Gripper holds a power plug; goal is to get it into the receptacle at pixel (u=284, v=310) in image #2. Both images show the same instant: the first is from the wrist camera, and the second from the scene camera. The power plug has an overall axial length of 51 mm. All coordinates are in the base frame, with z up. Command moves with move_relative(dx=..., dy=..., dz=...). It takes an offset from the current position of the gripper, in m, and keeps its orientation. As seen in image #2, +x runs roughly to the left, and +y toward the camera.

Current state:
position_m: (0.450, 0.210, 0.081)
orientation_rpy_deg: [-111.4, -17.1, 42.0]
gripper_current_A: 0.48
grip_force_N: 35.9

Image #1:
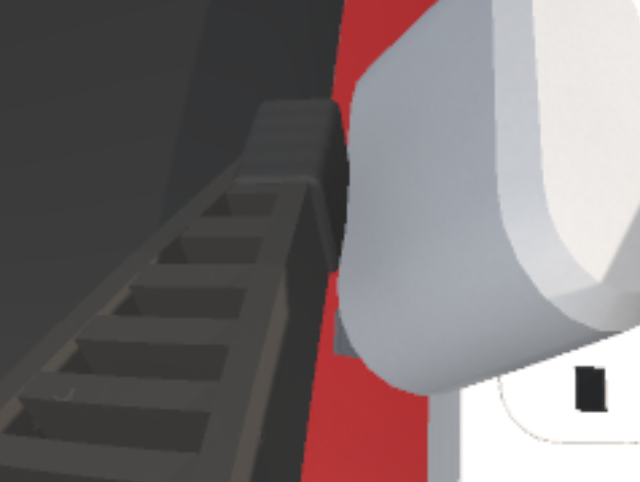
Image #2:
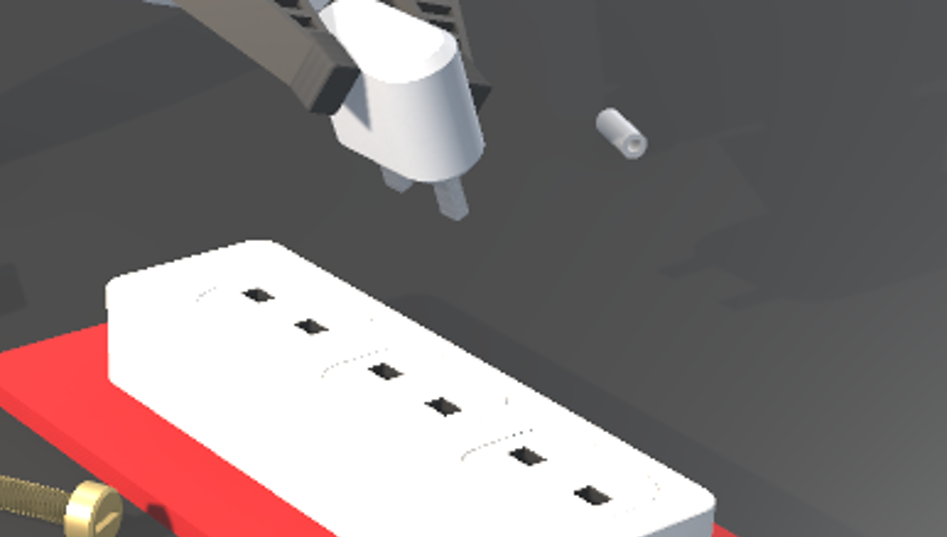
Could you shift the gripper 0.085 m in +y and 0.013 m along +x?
move_relative(dx=0.013, dy=0.085, dz=0.000)
